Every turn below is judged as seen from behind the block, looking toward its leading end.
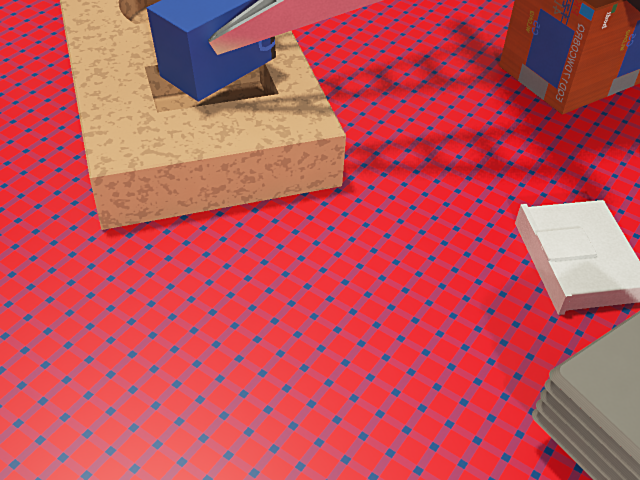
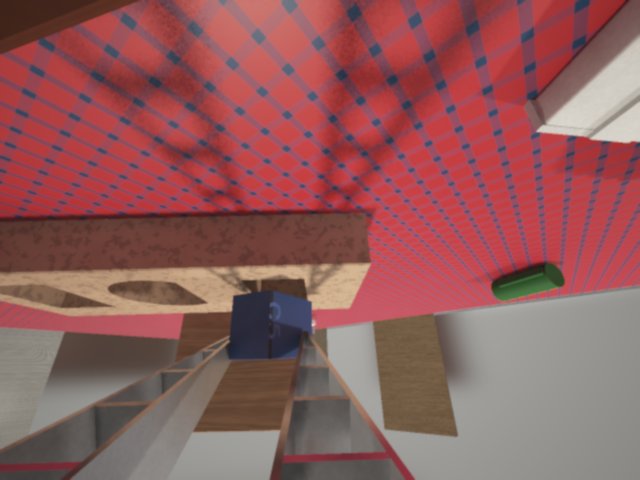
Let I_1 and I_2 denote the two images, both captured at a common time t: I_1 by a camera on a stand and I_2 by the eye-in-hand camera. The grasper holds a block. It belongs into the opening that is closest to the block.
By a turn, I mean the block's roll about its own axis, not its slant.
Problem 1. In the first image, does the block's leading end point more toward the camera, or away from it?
away
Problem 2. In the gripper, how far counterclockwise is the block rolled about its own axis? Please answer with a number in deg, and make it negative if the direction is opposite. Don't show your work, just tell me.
27.6
